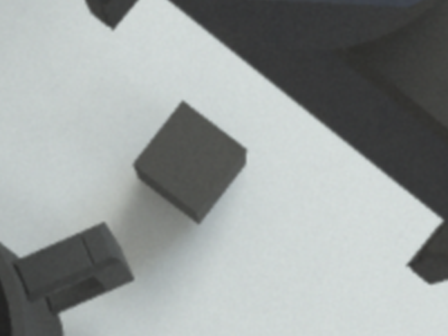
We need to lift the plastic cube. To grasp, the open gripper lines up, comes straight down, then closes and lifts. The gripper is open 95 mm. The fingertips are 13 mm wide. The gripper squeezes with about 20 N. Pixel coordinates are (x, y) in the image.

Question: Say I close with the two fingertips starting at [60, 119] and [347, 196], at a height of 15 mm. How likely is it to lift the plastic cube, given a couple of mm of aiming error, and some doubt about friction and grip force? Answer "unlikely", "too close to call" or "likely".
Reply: likely
